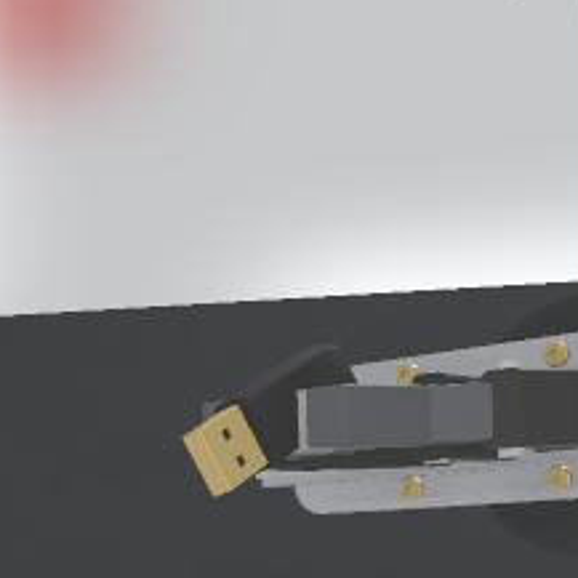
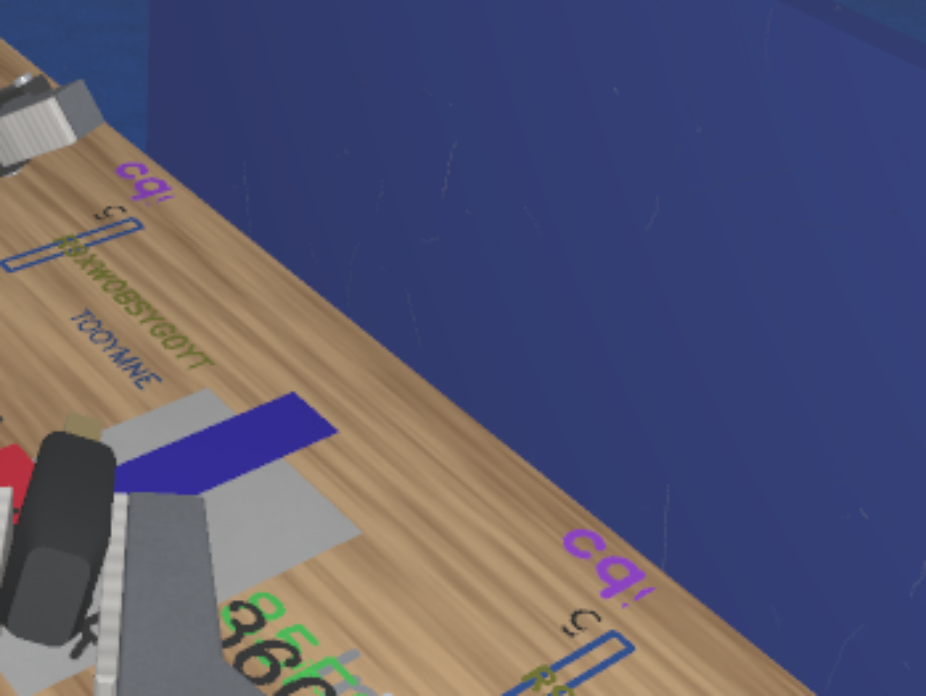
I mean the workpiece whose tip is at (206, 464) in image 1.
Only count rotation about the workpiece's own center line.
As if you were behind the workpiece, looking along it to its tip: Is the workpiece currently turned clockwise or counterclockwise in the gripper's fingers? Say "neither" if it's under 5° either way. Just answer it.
Clockwise

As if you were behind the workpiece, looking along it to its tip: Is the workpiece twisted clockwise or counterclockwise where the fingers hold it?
Clockwise

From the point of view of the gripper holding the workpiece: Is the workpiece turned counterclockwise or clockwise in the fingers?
Clockwise

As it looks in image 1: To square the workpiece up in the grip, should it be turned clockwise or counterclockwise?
Clockwise
